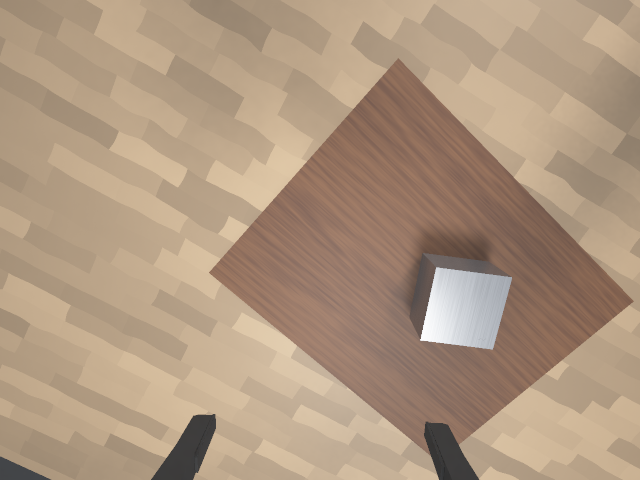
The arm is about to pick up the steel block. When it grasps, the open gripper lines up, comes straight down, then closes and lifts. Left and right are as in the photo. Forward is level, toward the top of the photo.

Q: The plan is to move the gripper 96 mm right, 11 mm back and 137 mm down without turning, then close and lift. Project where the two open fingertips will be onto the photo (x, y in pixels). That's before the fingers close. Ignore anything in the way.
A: (401, 302) and (506, 305)

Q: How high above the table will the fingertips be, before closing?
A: 23 mm

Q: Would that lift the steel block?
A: Yes
